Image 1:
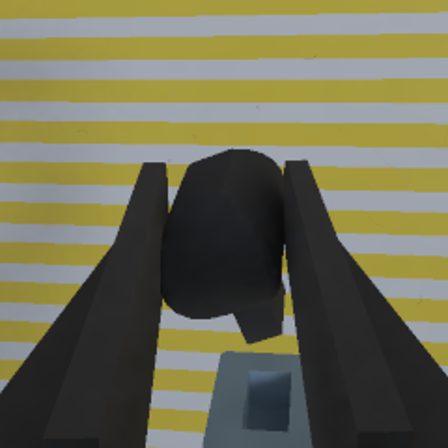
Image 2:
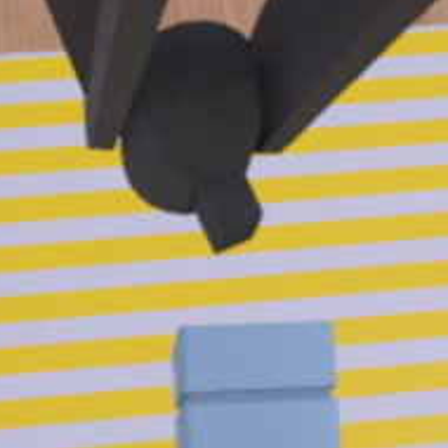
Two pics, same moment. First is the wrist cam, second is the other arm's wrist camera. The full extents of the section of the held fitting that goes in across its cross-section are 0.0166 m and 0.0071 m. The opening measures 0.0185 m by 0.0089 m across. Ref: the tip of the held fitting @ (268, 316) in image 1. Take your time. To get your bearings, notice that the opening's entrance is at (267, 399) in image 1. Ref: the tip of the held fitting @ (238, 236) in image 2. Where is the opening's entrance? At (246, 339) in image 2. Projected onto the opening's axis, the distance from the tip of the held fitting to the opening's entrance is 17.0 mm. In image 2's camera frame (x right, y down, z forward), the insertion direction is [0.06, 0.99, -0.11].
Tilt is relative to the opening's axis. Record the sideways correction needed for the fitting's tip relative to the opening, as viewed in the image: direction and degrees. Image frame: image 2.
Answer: Left, 21.8°
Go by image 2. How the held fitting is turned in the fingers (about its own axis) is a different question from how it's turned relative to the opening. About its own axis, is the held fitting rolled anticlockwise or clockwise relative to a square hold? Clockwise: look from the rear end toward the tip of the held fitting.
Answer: clockwise
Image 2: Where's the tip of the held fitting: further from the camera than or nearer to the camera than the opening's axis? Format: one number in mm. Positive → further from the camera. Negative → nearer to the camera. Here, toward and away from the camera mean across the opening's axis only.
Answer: 2
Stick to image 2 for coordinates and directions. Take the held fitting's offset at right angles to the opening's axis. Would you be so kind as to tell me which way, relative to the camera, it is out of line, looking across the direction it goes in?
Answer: Away from the camera
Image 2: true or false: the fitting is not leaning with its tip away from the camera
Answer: false
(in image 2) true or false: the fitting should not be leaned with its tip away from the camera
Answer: true
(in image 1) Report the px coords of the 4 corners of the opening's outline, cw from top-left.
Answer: (249, 370), (291, 372), (288, 431), (240, 429)
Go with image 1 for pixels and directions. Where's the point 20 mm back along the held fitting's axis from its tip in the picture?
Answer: (228, 229)
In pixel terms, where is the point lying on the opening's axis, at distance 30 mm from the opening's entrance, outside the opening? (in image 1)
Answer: (267, 262)
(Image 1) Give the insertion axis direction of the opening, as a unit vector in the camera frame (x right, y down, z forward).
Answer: [0.01, 0.97, 0.25]
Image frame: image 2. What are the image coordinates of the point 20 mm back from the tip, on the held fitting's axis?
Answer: (186, 123)
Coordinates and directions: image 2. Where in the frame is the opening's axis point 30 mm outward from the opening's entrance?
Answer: (236, 152)
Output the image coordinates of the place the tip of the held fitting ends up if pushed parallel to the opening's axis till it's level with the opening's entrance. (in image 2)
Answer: (244, 341)
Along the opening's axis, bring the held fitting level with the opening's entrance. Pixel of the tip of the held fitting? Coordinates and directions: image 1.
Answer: (267, 392)
